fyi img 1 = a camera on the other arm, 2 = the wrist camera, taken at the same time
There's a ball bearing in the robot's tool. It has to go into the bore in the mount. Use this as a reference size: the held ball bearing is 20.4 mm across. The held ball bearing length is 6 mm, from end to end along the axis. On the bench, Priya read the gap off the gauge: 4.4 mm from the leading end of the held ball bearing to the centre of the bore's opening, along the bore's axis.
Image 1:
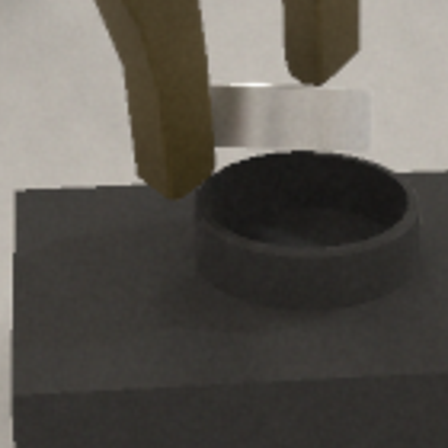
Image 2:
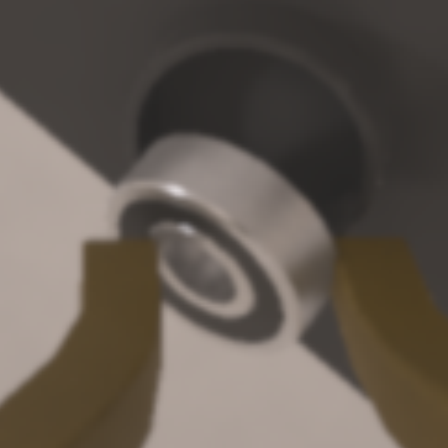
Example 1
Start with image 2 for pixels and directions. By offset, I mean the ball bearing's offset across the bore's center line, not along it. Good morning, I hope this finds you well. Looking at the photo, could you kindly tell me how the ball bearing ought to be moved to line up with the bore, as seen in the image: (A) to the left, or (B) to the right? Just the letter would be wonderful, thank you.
A
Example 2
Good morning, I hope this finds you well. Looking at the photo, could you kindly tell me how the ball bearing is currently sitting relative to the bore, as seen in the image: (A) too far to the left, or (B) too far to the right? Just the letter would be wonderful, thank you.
B
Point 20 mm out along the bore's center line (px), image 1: (308, 17)
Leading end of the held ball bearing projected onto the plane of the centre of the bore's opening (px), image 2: (252, 196)
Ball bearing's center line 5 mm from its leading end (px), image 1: (274, 98)
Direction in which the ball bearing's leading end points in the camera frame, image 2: [0.58, -0.67, 0.47]
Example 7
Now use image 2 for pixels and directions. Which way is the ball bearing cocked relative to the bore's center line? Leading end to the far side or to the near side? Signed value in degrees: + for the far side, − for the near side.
-22
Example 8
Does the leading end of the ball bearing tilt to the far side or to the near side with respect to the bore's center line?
Near side
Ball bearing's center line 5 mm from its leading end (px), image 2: (208, 261)
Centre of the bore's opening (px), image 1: (306, 198)
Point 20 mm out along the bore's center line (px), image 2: (185, 280)
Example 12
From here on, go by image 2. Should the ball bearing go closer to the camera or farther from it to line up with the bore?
Closer
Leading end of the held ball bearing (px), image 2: (239, 222)
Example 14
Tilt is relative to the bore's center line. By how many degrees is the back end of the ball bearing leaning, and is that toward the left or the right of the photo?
12°, toward the left.
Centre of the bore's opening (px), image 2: (248, 152)
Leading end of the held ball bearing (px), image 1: (272, 147)
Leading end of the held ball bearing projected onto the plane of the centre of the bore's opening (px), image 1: (272, 185)
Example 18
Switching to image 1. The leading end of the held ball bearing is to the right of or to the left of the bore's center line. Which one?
Left
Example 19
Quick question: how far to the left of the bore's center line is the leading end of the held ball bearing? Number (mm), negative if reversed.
3.5
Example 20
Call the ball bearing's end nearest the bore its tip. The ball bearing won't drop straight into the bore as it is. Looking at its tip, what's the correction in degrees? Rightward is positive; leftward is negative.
+2°
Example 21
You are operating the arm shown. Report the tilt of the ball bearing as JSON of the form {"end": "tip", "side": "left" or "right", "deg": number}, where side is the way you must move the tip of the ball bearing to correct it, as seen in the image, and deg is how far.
{"end": "tip", "side": "right", "deg": 2}
